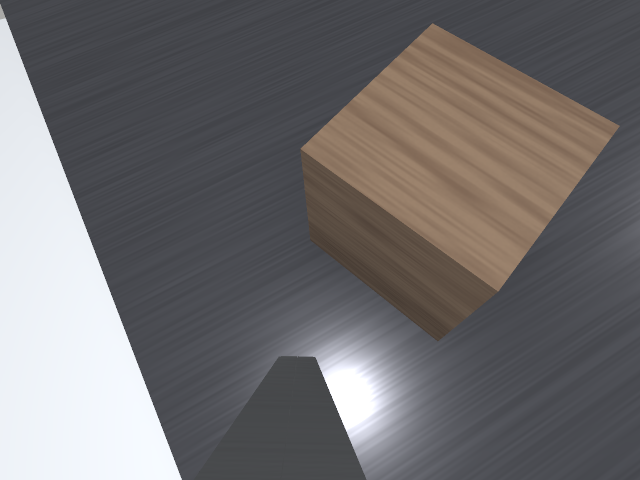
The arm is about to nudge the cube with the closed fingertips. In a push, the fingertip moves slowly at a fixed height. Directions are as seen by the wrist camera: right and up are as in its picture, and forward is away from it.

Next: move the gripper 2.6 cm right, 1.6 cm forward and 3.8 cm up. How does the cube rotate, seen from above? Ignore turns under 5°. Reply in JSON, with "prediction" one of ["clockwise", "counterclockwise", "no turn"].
{"prediction": "clockwise"}

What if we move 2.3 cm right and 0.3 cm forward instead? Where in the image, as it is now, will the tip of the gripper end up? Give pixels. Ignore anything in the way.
(376, 361)
